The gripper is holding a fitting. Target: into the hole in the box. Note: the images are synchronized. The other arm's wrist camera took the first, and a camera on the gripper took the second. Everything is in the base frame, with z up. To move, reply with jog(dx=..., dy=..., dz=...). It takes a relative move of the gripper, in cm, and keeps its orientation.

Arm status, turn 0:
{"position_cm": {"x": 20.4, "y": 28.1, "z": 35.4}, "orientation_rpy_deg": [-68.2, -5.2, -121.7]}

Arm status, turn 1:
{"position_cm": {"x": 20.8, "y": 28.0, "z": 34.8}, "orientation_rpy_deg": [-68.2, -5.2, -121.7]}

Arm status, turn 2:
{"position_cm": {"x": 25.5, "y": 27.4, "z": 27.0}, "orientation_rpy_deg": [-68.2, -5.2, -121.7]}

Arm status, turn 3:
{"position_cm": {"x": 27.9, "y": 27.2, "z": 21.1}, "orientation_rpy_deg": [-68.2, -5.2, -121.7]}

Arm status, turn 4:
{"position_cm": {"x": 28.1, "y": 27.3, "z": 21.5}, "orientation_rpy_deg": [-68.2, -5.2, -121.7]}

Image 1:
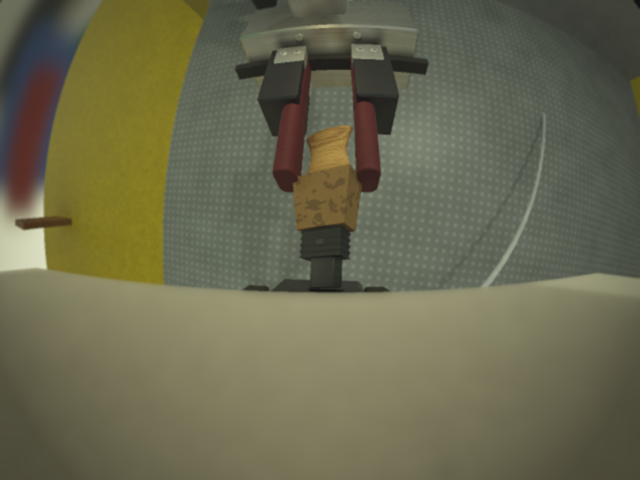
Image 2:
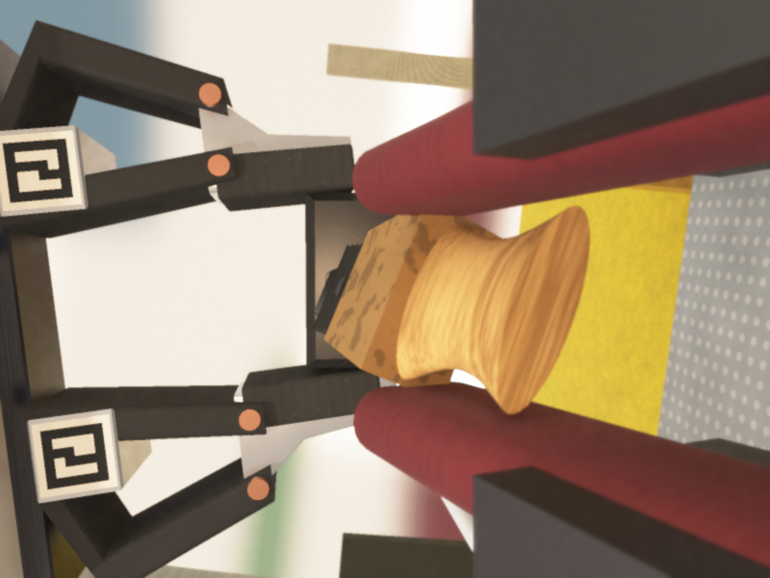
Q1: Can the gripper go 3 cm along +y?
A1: jog(dx=0.0, dy=3.0, dz=0.0)
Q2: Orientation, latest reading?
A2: [-68.2, -5.2, -121.7]
